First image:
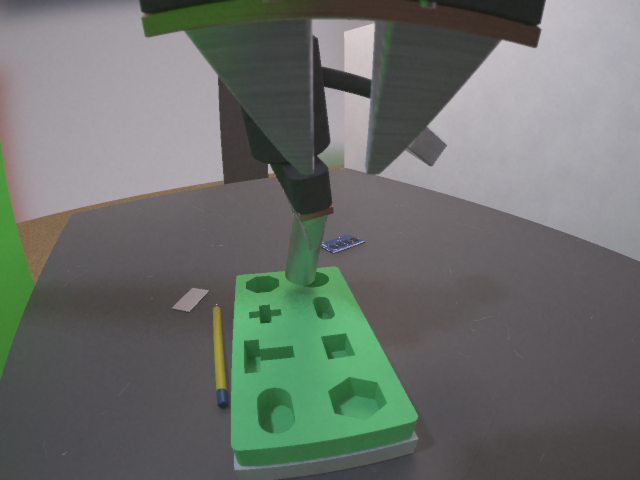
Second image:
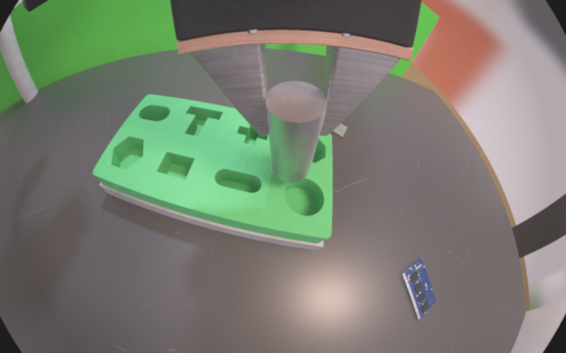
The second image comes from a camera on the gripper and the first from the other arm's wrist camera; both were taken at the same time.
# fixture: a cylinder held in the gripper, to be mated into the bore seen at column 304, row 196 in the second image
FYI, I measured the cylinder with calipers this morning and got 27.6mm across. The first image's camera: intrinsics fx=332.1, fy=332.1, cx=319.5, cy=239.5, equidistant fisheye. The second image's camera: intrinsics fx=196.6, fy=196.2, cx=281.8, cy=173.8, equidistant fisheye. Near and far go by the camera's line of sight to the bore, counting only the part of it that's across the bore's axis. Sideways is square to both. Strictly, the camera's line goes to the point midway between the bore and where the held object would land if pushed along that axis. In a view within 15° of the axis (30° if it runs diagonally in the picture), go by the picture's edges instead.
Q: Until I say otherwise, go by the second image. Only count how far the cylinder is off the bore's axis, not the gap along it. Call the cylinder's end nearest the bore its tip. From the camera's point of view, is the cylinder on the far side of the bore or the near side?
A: The far side

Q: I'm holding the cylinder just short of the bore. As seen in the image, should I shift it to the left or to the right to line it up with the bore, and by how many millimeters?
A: To the right, 20.4 mm

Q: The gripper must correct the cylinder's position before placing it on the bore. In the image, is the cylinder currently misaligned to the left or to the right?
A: To the left

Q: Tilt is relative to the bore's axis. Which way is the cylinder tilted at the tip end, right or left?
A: Right

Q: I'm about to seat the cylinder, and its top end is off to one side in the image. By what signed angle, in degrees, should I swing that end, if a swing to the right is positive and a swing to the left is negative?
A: 7.8°

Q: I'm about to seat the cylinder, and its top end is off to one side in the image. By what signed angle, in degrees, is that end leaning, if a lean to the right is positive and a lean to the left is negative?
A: -7.8°

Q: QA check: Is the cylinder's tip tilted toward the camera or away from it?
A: The tip is tilted 11.6° away from the camera.

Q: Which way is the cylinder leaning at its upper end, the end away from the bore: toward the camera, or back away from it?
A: Toward the camera
